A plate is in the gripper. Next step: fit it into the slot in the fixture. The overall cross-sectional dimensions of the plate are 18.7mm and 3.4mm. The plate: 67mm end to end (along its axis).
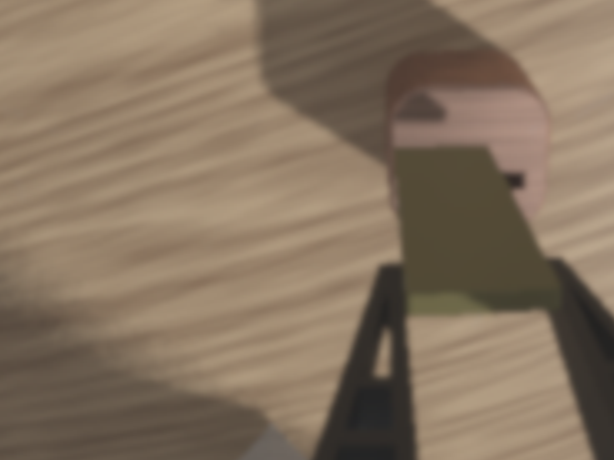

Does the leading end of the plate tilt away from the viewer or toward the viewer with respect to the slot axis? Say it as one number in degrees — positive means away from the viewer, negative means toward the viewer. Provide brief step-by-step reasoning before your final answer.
Leading end at (440,153)
50 mm back along its center line: (468,250)
If it were straight, that would be at (469,284)
The difference has a component of 31.6 px toward the viewer
At about 6.01 px/mm, that's 31.6 / 6.01 = 5.3 mm
Its back end leans asin(5.3 / 50) = 6° that way, so its leading end points away from the viewer
Answer: 6
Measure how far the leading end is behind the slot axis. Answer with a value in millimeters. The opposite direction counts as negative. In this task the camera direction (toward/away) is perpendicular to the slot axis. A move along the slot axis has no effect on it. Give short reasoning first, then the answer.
Leading end at (440,153), slot at (479,182)
Gap along the axis ≈ 7.0 mm
Pushed straight in, it lands at (437,140)
Its miss has a component of 50.9 px toward the viewer
Scale that way ≈ 4.37 px/mm
Offset = 50.9 / 4.37 = 11.6 mm
Answer: -11.6
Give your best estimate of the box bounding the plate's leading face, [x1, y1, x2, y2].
[393, 144, 487, 162]
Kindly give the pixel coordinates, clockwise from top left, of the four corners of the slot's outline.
(431,173), (526,170), (524,190), (431,193)
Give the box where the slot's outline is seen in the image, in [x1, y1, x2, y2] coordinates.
[431, 170, 526, 193]
